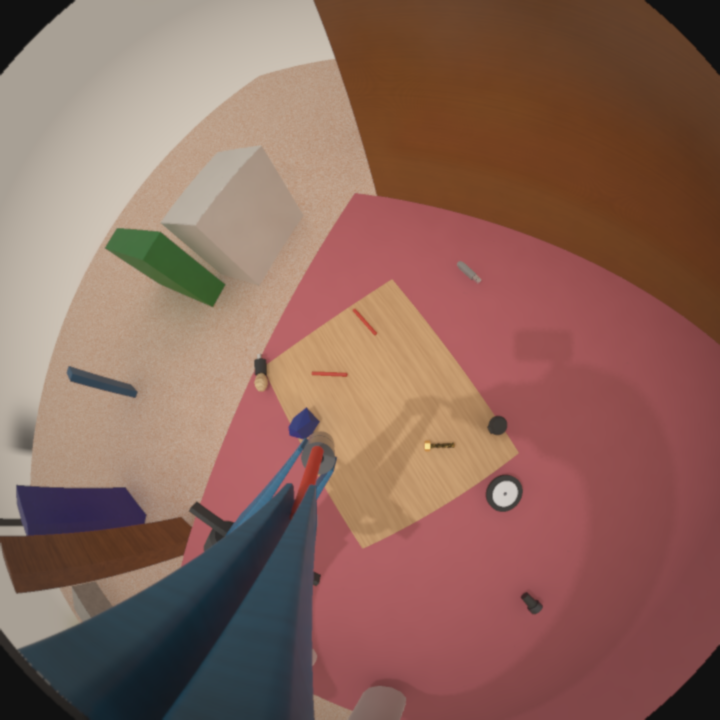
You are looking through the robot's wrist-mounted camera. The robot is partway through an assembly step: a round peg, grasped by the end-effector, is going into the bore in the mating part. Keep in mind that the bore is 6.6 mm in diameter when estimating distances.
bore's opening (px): [318, 458]
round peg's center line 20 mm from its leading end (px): [311, 470]
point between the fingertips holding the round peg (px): [302, 502]
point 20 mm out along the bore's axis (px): [316, 468]
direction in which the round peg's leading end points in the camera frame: [0.00, -0.16, 0.99]
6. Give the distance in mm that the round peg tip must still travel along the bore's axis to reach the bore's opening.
Unclear when looking along the axis: probably 0 to 9 mm. A side view would help.
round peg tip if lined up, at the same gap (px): [317, 460]
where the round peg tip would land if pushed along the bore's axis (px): [318, 448]
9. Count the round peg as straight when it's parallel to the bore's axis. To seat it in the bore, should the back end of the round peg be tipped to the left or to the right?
right
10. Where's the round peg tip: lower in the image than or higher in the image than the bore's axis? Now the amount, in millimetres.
higher, 5.4 mm
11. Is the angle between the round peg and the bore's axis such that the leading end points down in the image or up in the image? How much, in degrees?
up, 15°
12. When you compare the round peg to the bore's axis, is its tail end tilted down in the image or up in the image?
down
